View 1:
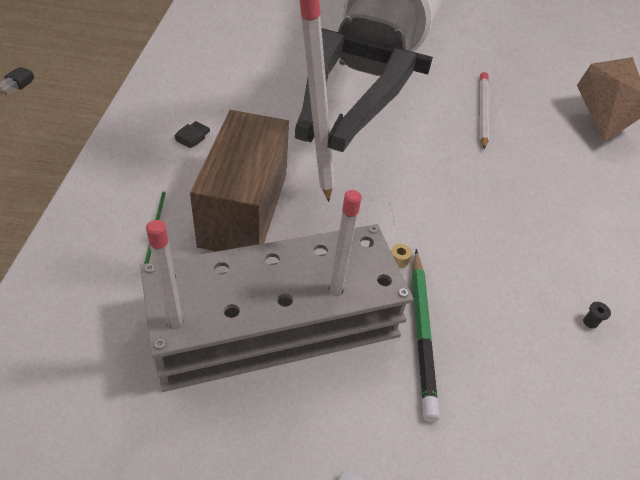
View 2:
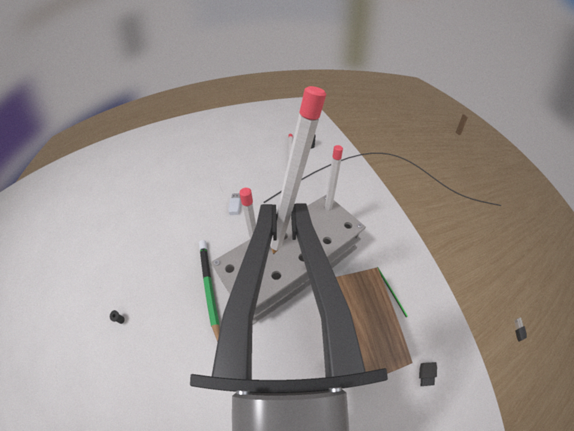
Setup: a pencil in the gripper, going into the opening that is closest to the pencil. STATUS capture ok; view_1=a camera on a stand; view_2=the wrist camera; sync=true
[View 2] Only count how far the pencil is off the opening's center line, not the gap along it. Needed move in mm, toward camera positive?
-3 mm
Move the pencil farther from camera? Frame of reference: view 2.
Yes
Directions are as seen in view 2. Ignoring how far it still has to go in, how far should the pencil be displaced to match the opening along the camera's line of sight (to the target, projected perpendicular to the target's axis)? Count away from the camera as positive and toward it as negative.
+3 mm
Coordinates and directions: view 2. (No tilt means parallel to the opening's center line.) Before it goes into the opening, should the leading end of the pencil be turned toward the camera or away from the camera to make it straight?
toward
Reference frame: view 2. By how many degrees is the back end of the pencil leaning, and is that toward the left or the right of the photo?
10°, toward the right.
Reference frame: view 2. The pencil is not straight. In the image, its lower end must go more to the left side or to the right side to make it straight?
right
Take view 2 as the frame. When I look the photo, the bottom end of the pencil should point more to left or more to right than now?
right
